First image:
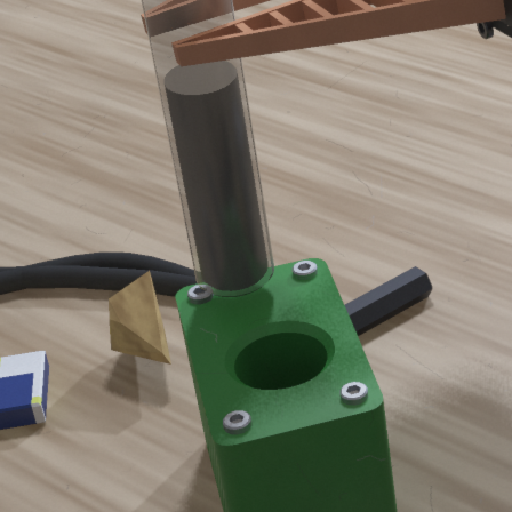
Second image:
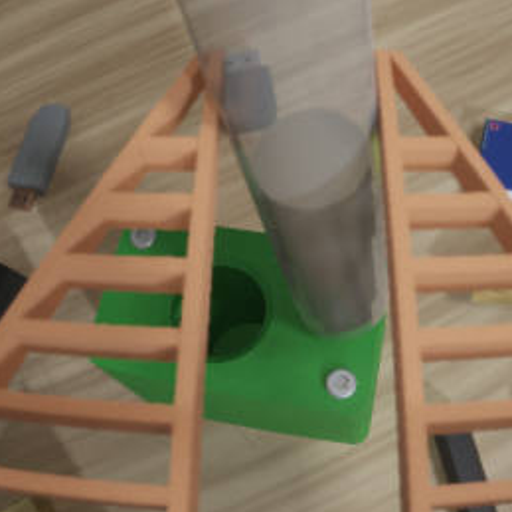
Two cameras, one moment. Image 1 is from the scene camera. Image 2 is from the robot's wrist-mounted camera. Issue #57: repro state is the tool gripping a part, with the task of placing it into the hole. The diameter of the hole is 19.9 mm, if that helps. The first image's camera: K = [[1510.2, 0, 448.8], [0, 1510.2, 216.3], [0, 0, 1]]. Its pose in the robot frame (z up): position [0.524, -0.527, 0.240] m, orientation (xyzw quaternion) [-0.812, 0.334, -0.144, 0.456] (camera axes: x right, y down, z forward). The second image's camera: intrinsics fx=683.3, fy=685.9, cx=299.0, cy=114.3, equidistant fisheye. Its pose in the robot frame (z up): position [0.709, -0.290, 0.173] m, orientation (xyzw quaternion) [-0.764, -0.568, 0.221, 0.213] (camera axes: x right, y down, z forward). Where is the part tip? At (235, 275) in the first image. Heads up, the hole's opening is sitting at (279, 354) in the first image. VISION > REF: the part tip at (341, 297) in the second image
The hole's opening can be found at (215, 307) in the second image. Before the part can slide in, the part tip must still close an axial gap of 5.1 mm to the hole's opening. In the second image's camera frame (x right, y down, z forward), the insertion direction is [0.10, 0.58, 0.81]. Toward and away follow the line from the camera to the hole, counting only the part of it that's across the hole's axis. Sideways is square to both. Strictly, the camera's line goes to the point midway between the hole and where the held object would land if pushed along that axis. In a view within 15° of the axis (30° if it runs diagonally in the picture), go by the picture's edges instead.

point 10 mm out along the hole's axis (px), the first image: (273, 316)
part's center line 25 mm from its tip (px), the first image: (219, 182)
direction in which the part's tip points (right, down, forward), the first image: [0.06, 0.82, 0.57]
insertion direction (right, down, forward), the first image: [0.07, 0.84, 0.54]
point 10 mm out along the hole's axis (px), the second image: (205, 290)
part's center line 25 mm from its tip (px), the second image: (329, 243)
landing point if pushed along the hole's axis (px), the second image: (343, 306)
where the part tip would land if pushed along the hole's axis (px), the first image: (239, 293)
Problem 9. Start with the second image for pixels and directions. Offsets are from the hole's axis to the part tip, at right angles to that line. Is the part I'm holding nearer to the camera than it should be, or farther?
It's nearer than it should be.
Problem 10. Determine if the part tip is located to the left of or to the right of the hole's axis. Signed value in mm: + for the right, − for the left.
24
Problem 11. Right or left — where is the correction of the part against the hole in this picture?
Left
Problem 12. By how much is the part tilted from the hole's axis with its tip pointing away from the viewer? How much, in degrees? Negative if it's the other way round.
-1
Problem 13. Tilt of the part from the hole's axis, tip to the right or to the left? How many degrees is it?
right, 2°
